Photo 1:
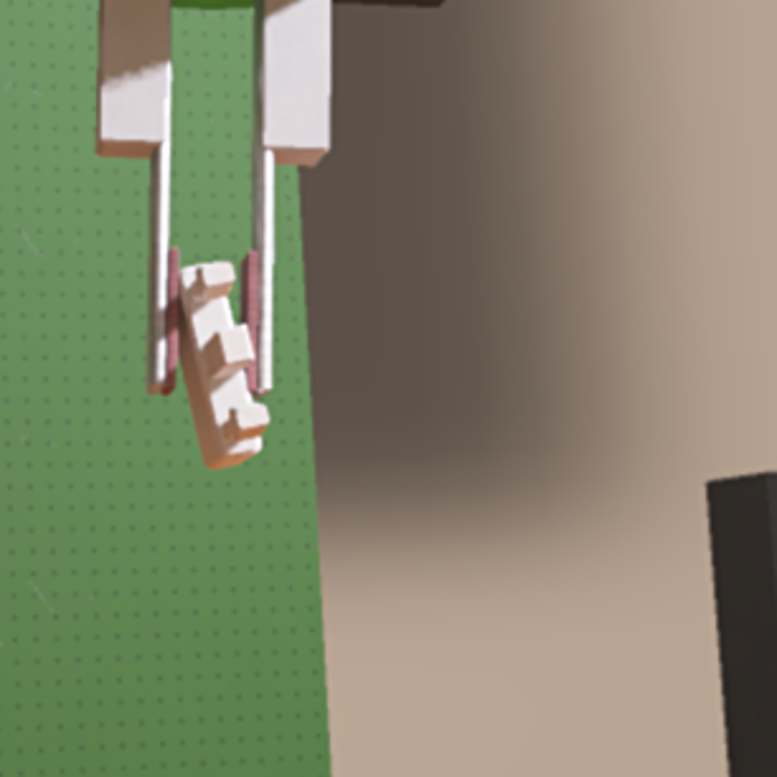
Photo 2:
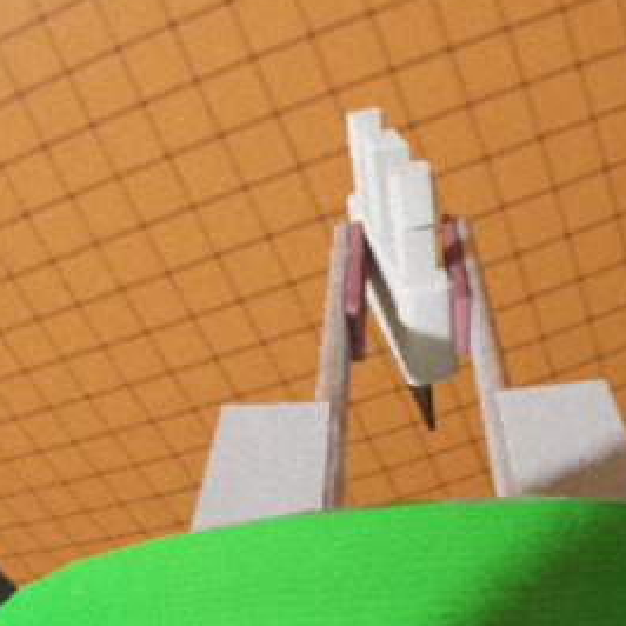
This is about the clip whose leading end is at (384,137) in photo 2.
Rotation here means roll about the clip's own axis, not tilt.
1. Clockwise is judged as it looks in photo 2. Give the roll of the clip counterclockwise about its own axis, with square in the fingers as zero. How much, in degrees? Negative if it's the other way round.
14
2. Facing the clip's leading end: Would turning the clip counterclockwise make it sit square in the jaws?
No
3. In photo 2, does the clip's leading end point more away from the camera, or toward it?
Toward
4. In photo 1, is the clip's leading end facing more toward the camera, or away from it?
Toward
